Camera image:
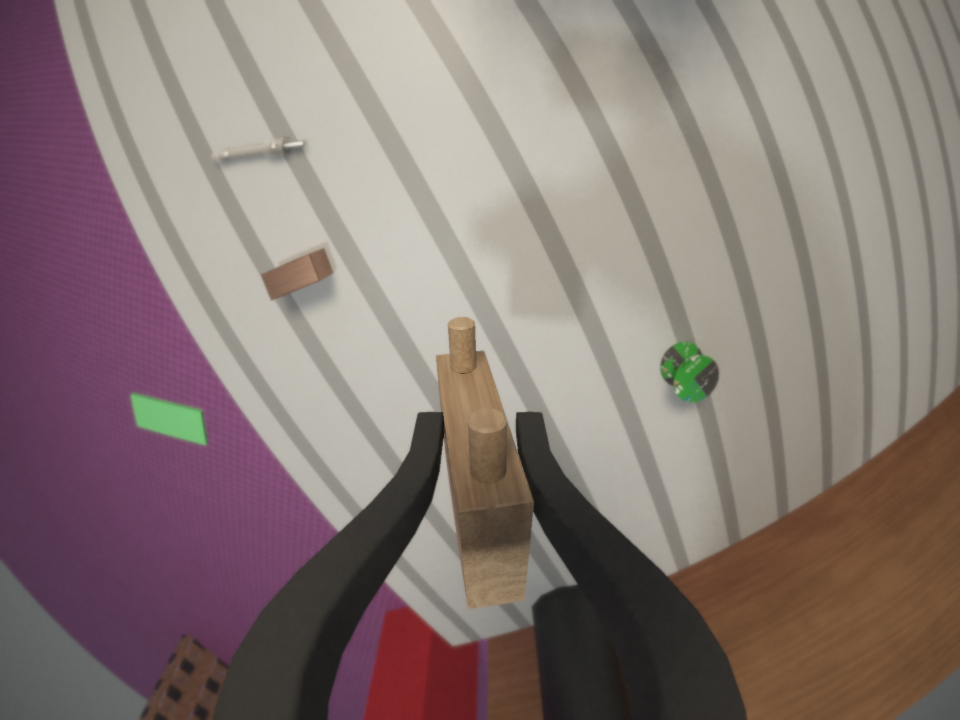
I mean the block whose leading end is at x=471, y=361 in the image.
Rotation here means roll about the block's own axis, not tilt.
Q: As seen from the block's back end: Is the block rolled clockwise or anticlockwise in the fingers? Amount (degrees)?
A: 9° clockwise
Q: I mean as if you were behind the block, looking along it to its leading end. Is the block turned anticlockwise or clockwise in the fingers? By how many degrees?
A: 9° clockwise
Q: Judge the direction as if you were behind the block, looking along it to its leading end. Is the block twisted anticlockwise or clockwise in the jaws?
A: clockwise
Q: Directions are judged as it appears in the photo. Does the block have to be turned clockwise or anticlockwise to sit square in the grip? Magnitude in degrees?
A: 9° clockwise
